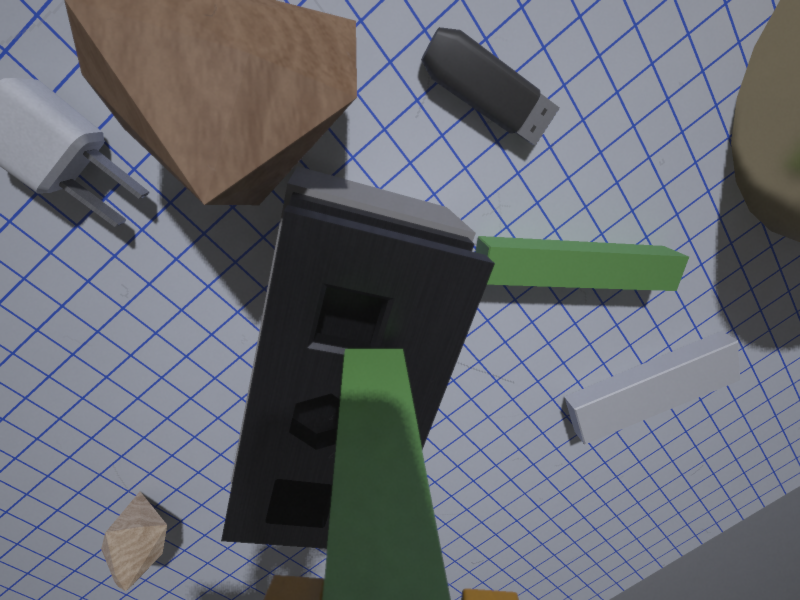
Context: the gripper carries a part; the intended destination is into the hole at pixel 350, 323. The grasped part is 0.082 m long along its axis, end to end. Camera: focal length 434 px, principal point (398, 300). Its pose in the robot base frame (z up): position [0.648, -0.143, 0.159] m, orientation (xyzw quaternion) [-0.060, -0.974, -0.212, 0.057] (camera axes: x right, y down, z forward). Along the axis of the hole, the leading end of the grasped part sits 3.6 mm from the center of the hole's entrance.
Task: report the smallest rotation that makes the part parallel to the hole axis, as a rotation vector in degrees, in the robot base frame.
[-5, -3, 0]
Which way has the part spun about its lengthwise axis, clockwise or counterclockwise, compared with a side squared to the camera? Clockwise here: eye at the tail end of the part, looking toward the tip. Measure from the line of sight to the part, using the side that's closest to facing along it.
clockwise
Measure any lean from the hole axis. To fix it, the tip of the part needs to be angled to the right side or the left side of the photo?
It needs to be angled to the left side.
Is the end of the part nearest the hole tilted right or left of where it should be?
right
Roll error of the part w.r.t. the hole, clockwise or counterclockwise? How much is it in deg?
14 degrees counterclockwise
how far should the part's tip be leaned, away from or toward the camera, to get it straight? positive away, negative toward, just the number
-4°
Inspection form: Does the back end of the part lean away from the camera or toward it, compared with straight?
The back end leans 4° toward the camera.
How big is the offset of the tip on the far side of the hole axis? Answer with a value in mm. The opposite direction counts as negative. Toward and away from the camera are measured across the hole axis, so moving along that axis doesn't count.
13.4
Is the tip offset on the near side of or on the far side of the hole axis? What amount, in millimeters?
13.4 mm to the far side
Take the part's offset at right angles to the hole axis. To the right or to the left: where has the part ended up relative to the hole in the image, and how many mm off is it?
To the right, 4.3 mm
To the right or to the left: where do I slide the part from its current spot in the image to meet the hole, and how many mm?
To the left, 4.3 mm
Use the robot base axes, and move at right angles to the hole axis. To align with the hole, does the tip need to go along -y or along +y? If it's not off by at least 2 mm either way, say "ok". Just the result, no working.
-y
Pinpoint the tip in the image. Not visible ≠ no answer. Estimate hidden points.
(373, 373)
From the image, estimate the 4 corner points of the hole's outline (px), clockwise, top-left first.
(326, 288), (389, 301), (372, 355), (312, 344)
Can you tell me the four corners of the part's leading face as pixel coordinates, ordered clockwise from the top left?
(346, 349), (400, 349), (398, 396), (347, 396)
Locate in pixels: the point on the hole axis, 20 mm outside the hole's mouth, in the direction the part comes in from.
(354, 366)
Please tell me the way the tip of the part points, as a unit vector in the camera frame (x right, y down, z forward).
[-0.08, -0.34, 0.94]
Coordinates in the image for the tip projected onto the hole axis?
(351, 330)
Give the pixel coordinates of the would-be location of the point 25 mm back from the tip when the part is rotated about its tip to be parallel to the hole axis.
(383, 441)
